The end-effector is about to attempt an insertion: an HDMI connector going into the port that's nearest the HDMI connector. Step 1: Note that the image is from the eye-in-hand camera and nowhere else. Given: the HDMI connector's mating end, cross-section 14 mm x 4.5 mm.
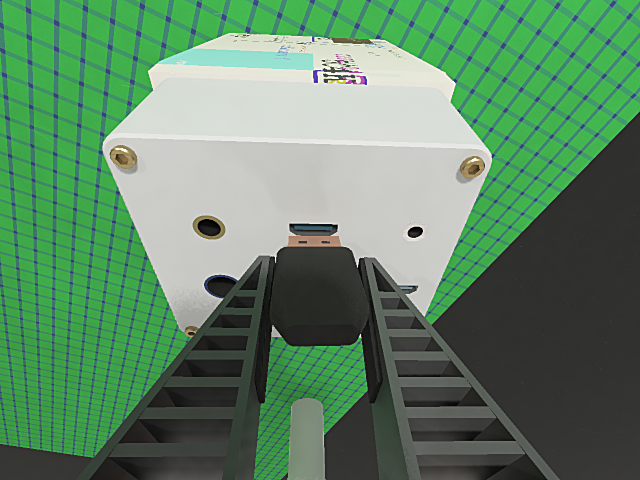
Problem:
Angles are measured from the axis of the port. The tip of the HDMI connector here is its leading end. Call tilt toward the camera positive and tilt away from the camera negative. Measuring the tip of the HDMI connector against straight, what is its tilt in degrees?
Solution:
-16.5°
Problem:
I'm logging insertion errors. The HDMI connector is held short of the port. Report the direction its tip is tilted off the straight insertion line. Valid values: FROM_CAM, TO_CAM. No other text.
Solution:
FROM_CAM
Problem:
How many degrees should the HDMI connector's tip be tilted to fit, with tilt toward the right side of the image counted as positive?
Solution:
2.2°
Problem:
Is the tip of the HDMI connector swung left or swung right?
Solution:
It's swung left.
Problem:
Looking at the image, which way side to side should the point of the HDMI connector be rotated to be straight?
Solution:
Right
